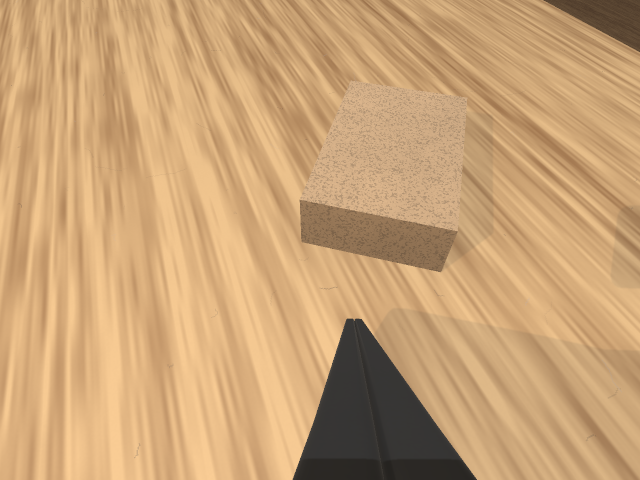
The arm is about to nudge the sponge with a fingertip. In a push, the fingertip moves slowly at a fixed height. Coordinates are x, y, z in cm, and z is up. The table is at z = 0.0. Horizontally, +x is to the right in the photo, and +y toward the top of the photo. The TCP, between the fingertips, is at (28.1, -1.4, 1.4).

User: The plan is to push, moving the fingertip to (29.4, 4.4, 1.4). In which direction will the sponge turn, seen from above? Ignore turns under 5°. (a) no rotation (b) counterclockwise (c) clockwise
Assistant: a
